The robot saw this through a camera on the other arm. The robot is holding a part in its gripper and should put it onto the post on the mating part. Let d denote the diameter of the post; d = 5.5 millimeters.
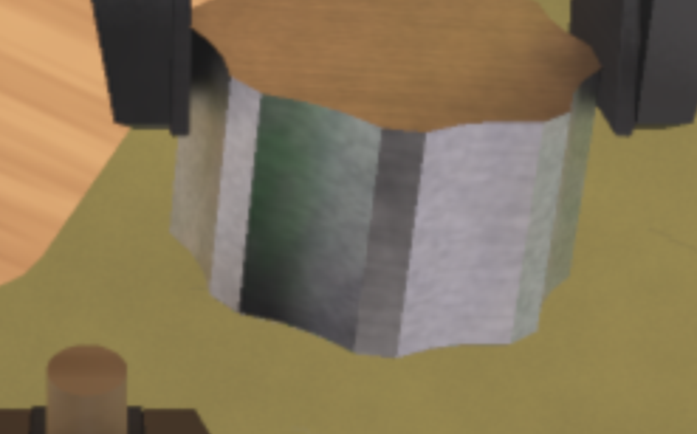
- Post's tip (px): [87, 369]
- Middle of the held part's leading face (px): [366, 247]
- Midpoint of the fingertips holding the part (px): [387, 98]
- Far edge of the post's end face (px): [90, 344]
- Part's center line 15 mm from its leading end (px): [390, 57]
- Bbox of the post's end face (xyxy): [46, 344, 127, 395]
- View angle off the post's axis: 53 deg
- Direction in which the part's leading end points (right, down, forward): [-0.07, 0.95, 0.30]
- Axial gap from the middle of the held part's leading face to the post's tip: 0.0030 m
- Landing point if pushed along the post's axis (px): [364, 283]
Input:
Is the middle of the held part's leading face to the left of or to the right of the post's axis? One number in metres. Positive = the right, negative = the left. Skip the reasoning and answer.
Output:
0.0192
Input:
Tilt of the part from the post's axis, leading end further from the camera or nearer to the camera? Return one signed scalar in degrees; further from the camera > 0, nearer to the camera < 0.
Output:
-4
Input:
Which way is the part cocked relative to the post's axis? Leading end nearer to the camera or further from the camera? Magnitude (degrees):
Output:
Nearer, 4 deg
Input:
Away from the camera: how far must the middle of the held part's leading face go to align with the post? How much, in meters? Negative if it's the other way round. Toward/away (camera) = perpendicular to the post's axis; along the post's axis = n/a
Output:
-0.0116
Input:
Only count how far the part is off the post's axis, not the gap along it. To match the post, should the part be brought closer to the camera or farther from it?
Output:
Closer
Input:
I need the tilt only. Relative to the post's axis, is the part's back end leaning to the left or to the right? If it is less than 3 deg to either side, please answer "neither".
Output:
Right
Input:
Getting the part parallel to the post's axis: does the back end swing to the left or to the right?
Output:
Left
